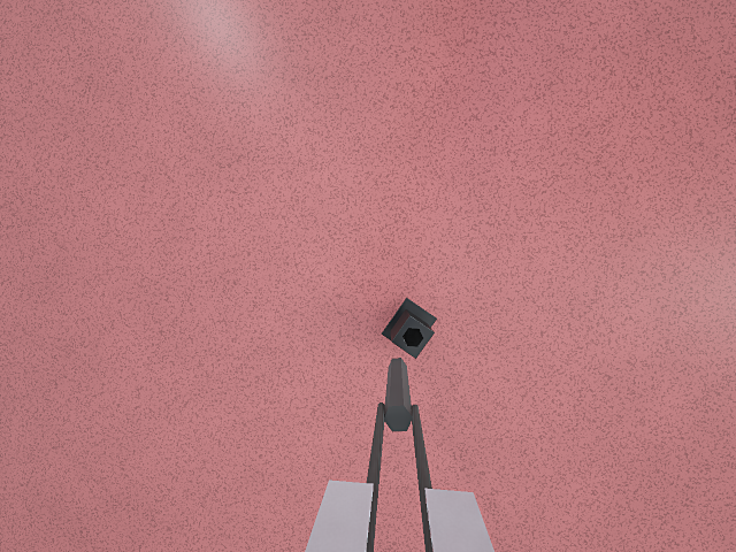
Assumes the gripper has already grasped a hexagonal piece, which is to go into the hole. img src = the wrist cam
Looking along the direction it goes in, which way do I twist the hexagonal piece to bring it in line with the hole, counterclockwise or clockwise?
Twist it 12° clockwise.

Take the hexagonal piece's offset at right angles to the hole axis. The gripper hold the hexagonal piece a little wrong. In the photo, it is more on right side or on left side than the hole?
Left side

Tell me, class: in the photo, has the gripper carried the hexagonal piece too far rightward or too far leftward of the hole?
It has carried it too far leftward.

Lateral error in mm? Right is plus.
-17.2 mm

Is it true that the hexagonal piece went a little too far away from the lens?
Yes

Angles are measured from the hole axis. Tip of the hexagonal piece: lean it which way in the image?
Left

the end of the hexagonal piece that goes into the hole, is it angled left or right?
right

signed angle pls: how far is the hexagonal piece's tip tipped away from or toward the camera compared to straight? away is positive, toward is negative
+2°

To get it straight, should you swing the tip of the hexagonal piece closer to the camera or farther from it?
closer
